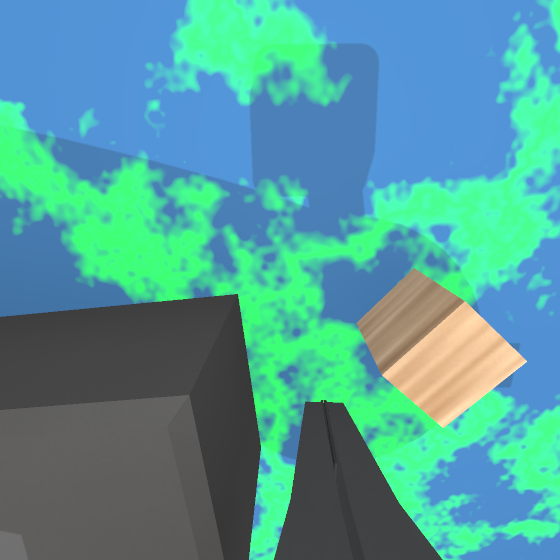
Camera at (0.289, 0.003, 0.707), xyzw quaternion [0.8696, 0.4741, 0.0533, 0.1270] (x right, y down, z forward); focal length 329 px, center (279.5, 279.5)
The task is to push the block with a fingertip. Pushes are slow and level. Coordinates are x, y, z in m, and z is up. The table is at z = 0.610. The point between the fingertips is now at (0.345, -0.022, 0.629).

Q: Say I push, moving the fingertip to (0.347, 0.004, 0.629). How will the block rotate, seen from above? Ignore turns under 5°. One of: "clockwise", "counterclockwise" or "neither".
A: counterclockwise
